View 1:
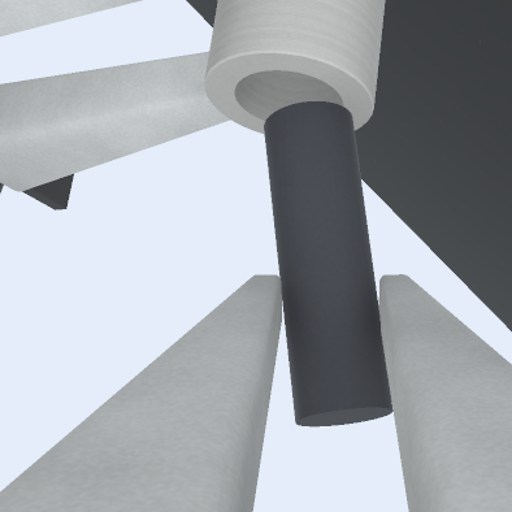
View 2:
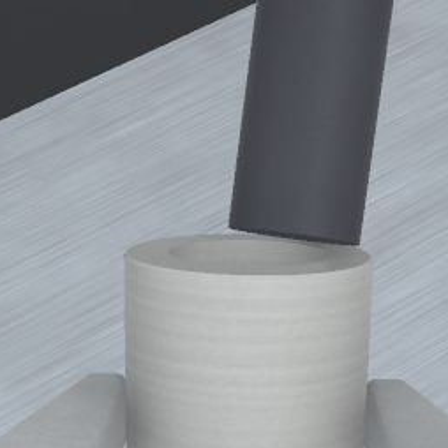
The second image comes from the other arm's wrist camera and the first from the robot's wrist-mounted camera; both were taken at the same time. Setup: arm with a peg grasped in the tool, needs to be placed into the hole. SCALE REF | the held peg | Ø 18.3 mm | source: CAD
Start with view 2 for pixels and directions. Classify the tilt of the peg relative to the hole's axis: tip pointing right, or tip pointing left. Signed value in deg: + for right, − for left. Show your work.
Tip at [293, 236]
30 mm back along its center line: [323, 13]
If it were straight, that would be at [300, 5]
The difference has a component of 24.1 px right
At about 7.56 px/mm, that's 24.1 / 7.56 = 3.2 mm
Its tail end leans asin(3.2 / 30) = 6° that way, so its tip points left
Final answer: -6
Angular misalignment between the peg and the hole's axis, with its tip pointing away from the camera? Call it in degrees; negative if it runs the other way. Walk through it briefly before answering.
If it were straight, the peg would be seen about 81° from end-on
It's seen about 93° from end-on
Its tail end leans 93 - 81 = 12° farther from the camera, so its tip points closer to the camera
Final answer: -12
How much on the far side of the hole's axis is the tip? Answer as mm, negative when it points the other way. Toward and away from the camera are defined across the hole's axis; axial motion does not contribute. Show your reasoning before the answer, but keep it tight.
View 2: tip at [293, 236], hole at [249, 252]
View 1: tip at [308, 123], hole at [289, 100]
Let g be the gap along the axis, d the offset away from view 2's camera, and s the offset to the right in view 2
s ≈ 6.1 mm
In view 2 it looks 2.3 mm out along the axis: 0.99 g + 0.17 d = 2.3
In view 1 it looks 4.5 mm across the axis (right is positive): 0.85 d + 0.53 s = 4.5
Solving: g = 2.1 mm, d = 1.5 mm
Final answer: +1.5
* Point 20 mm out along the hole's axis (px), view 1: [276, 192]
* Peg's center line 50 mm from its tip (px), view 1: [337, 361]
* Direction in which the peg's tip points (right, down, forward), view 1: [-0.12, -0.96, 0.27]
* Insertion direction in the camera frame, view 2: [-0.03, 0.95, 0.30]
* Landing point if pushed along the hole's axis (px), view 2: [293, 252]
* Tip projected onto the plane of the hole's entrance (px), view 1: [309, 114]
